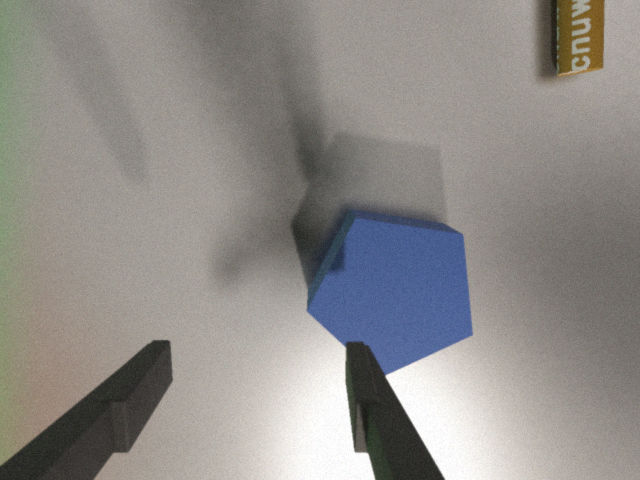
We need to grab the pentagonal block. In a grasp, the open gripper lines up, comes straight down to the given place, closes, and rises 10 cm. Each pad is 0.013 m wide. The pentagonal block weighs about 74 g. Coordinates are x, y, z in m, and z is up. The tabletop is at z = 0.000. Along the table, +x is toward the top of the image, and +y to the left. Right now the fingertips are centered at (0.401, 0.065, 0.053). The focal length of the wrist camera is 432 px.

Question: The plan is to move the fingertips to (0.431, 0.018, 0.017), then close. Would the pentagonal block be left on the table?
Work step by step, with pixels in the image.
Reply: Open fingertips: (309, 254) and (453, 255)
Their height above the table: 0.017 m
Way in: a finger hits the pentagonal block at (464, 242).
Answer: Yes.

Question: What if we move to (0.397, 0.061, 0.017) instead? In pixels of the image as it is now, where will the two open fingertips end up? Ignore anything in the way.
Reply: (211, 330) and (350, 331)

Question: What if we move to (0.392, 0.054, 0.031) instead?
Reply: (219, 357) and (368, 358)
